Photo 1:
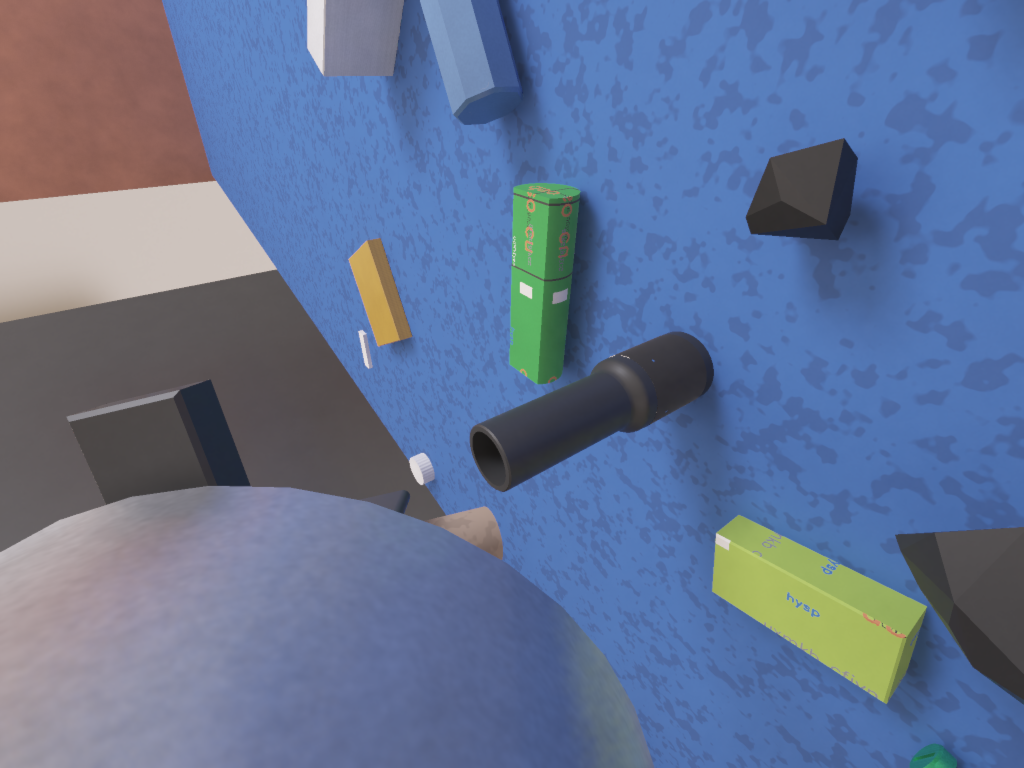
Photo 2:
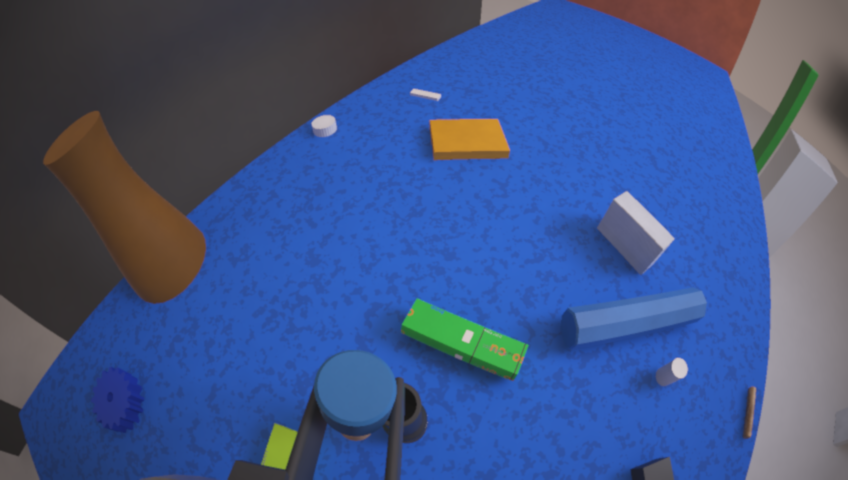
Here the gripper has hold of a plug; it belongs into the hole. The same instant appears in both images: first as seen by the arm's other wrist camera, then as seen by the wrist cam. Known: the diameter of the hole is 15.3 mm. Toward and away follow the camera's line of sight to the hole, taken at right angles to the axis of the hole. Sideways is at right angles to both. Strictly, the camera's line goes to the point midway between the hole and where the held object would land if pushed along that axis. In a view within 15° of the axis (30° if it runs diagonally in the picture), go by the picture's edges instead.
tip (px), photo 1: [490, 534]
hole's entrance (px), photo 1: [488, 458]
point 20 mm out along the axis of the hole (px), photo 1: [419, 492]
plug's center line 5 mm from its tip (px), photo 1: [471, 540]
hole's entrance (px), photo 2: [397, 404]
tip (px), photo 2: [355, 422]
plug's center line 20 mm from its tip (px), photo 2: [355, 409]
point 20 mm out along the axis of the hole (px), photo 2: [392, 395]
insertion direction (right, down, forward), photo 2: [0.00, 0.59, 0.81]
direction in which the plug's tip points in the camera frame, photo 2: [-0.17, 0.68, 0.72]
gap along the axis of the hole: 9.4 mm
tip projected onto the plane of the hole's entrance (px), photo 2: [360, 425]
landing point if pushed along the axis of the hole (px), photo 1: [521, 516]
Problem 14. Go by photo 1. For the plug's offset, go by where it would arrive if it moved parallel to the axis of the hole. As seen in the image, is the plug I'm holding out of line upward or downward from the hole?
downward
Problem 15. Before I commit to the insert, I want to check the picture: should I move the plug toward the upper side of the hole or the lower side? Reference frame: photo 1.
Move it toward the upper side in the picture.
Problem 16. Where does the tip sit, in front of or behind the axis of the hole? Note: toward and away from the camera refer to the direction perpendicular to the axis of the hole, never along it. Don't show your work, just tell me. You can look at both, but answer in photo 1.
in front
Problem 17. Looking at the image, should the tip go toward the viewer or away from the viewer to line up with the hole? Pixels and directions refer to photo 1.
away
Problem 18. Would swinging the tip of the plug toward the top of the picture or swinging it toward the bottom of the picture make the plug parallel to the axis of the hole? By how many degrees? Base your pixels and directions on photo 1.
12.1° up
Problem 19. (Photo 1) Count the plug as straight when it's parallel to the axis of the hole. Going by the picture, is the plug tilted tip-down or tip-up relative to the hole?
tip-down
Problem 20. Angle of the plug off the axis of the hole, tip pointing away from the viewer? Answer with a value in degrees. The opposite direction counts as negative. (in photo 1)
-1.9
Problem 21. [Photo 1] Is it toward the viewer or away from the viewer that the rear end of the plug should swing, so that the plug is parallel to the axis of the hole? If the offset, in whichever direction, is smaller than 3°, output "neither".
neither
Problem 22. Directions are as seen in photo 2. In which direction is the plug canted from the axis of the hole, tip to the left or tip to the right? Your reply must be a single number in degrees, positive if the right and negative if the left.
-10.0
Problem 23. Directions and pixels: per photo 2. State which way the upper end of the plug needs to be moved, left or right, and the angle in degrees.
Left, 10.0 degrees
